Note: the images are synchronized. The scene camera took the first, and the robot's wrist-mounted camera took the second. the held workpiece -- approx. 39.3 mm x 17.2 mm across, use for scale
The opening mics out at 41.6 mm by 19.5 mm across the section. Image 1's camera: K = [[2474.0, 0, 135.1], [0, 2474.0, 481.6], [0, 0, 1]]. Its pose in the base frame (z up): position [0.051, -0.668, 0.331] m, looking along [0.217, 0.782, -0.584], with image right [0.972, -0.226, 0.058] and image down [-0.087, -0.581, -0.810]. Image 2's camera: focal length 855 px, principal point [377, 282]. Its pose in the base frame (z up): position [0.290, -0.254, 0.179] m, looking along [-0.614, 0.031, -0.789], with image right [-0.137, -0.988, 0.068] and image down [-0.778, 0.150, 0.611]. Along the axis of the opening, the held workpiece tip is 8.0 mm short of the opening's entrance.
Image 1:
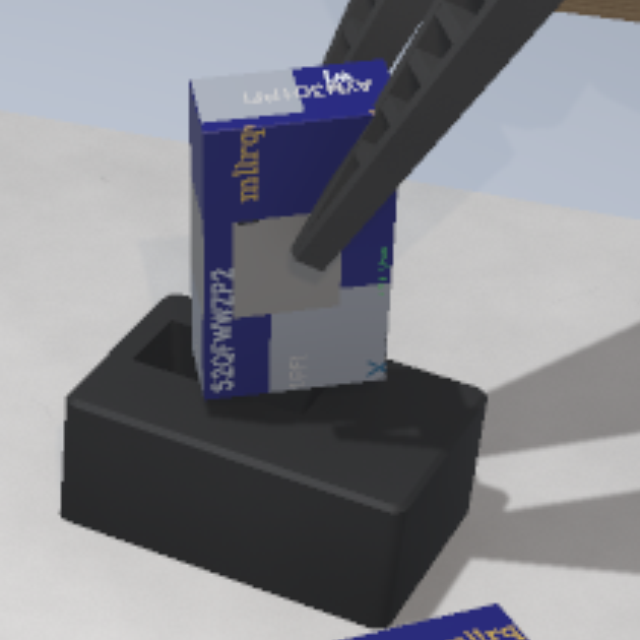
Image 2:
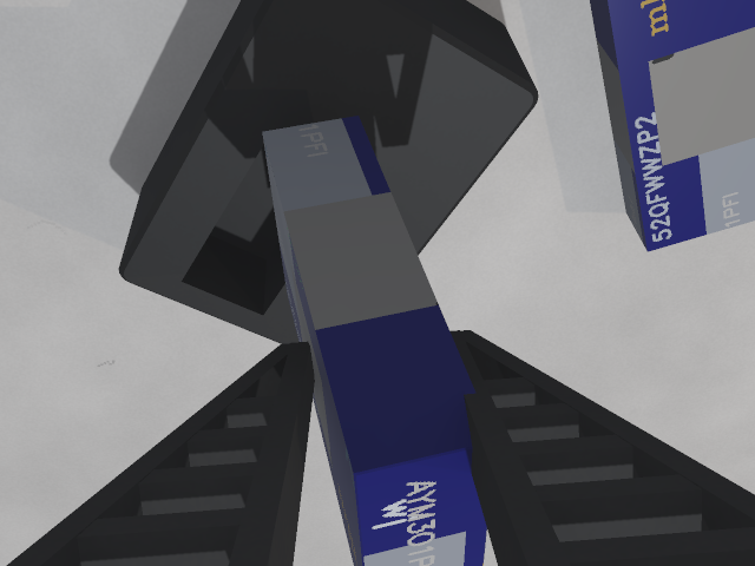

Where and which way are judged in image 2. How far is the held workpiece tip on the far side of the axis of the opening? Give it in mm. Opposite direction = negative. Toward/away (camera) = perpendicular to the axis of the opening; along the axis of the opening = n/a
-10

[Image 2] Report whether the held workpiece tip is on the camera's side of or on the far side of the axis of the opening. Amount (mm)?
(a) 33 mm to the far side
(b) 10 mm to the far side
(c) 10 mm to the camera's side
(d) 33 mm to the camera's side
c

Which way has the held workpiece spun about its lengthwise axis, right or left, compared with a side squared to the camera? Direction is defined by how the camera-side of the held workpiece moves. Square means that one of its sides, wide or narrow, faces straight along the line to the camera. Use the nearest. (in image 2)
right

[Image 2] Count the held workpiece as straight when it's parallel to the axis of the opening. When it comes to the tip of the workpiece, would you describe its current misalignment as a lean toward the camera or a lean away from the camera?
Toward

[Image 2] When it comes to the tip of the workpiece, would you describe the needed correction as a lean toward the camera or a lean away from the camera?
Away

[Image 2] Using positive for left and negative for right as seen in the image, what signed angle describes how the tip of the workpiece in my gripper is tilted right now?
10°

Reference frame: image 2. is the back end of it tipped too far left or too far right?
right

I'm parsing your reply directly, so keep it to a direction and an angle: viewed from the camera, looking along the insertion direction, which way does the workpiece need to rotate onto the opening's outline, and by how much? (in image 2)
clockwise 35°

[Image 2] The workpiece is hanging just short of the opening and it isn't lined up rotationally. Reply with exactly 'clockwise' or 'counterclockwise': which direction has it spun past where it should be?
counterclockwise
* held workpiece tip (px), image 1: [287, 363]
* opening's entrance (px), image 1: [235, 366]
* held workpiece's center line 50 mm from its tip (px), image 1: [292, 184]
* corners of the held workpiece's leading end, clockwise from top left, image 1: [191, 346], [368, 326], [384, 379], [204, 400]
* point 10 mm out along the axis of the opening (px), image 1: [238, 328]
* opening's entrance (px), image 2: [267, 229]
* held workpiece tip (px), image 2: [319, 210]
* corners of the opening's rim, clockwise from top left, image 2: [273, 128], [361, 173], [263, 315], [181, 281]
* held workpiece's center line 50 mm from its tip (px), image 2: [383, 412]
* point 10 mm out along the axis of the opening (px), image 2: [266, 258]
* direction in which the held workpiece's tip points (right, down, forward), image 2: [-0.24, -0.67, 0.70]
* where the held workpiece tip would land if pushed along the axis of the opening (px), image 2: [319, 188]
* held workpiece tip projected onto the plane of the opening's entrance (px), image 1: [284, 393]

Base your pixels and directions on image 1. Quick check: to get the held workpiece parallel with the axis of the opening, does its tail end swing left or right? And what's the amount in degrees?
right, 4°
